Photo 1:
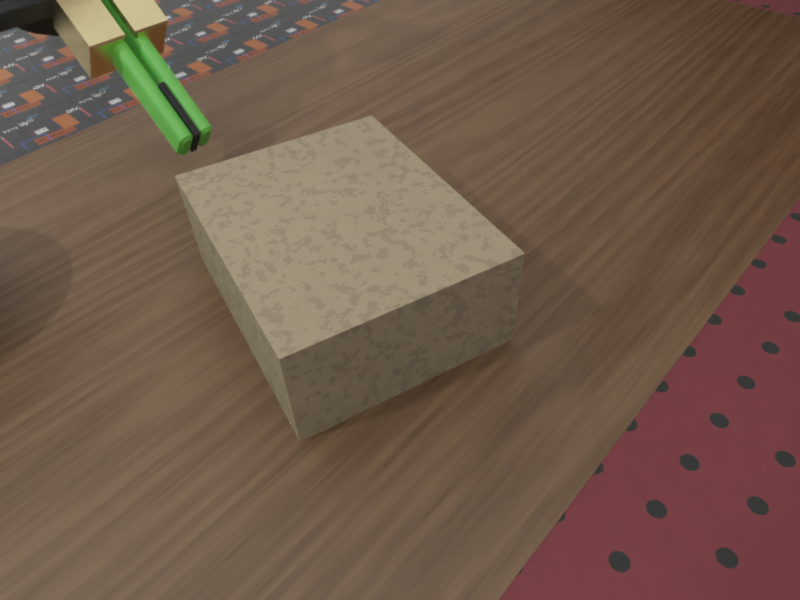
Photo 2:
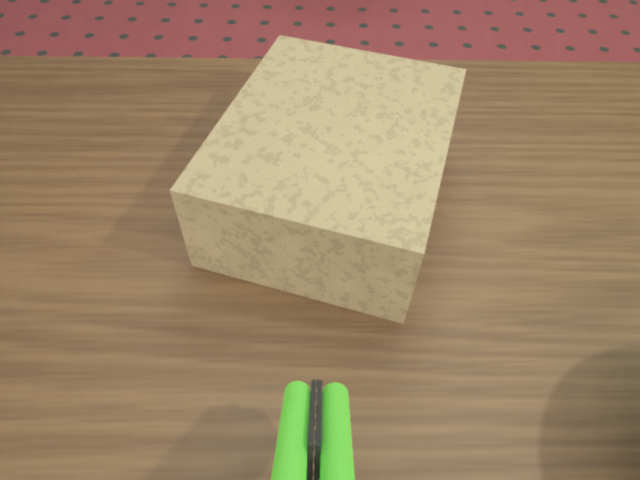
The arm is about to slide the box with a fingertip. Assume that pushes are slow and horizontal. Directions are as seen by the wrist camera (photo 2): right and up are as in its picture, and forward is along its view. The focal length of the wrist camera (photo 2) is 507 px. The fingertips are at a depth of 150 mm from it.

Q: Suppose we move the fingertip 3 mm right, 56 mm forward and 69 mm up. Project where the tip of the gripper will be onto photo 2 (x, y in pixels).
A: [323, 192]

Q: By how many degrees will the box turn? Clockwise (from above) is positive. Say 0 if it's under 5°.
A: 0

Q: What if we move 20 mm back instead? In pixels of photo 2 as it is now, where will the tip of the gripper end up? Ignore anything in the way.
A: [315, 430]

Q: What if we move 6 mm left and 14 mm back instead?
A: [294, 421]
